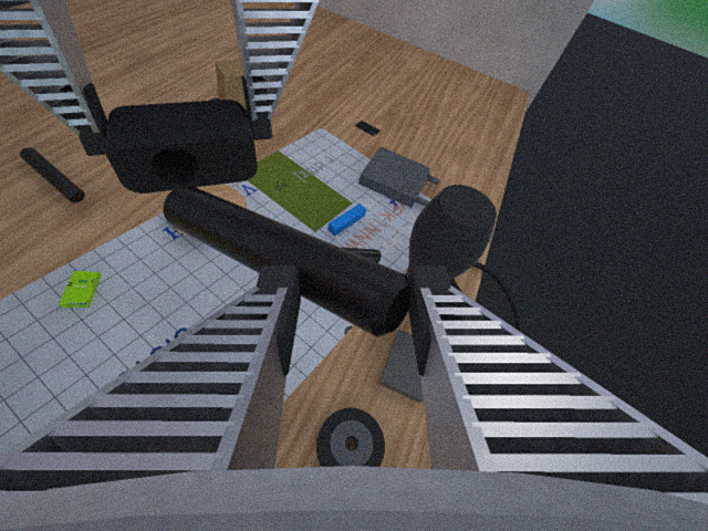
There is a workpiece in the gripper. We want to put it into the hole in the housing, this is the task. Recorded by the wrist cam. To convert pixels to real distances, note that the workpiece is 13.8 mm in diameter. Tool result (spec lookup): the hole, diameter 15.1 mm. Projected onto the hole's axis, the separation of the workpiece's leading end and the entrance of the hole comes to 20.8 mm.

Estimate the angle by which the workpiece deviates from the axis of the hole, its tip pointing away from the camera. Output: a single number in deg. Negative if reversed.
27
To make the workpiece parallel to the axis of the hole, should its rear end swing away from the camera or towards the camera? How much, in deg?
27° away
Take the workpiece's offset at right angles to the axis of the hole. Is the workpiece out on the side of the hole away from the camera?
No
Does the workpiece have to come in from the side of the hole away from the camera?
No
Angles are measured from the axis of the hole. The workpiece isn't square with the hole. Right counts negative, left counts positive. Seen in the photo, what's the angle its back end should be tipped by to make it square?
29°
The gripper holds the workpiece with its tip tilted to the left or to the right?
The tip is tilted to the left.
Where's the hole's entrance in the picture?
(176, 167)
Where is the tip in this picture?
(182, 206)
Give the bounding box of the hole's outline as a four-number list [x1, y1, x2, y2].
[151, 148, 200, 184]
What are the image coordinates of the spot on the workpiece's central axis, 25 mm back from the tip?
(232, 230)
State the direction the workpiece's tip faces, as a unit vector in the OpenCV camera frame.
[-0.79, -0.35, 0.51]
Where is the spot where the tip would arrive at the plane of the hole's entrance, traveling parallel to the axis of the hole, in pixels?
(179, 163)
